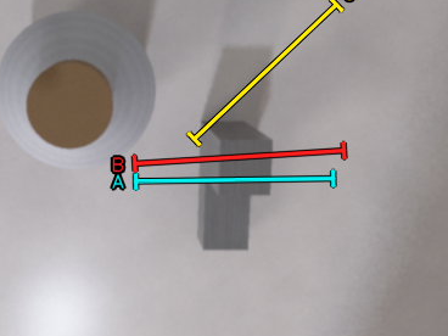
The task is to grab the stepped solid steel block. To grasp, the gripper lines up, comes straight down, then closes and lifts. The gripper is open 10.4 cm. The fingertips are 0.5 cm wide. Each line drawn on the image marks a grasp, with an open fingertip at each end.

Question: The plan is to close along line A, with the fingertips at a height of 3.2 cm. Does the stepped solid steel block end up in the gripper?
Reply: Yes
